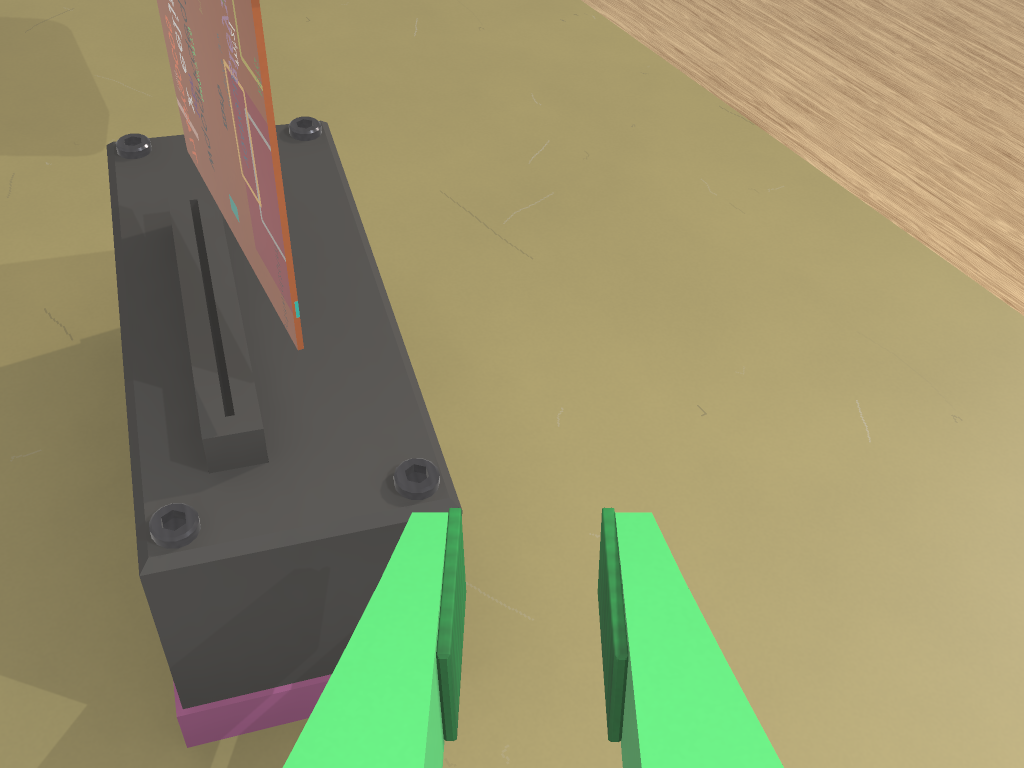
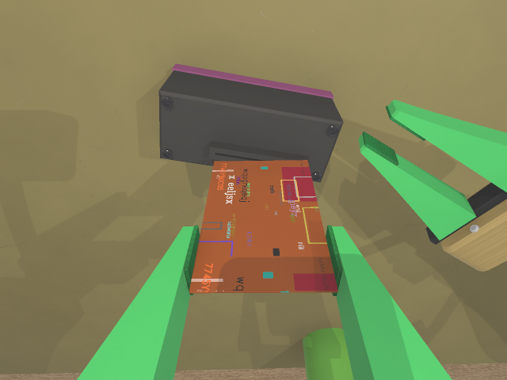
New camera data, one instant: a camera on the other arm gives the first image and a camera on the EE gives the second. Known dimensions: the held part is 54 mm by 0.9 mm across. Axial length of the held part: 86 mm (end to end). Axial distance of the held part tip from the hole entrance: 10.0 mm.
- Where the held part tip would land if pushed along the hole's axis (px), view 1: [247, 290]
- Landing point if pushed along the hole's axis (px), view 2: [260, 152]

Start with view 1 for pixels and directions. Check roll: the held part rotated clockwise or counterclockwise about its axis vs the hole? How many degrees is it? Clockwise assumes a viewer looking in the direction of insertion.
11 degrees counterclockwise

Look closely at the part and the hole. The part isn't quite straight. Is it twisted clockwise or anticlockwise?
anticlockwise

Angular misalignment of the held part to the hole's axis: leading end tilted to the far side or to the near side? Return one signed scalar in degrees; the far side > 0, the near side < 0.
+1

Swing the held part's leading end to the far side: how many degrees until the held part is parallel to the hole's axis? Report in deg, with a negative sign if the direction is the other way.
-1
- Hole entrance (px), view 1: [209, 296]
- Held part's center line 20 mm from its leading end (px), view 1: [220, 129]
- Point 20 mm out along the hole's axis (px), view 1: [191, 192]
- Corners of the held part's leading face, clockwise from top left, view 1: [189, 156], [195, 154], [300, 343], [294, 345]
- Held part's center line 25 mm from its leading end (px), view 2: [261, 187]
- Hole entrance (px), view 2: [259, 160]
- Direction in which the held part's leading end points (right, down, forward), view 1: [-0.05, 0.69, 0.73]
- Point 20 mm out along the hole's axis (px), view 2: [259, 179]
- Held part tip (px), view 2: [260, 161]
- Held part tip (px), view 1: [240, 240]

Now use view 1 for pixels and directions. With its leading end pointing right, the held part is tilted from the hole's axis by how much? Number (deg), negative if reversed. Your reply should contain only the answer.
+1

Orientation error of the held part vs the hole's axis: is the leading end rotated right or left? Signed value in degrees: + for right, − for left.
+1

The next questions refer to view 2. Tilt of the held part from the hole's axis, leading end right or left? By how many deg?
1 degree left
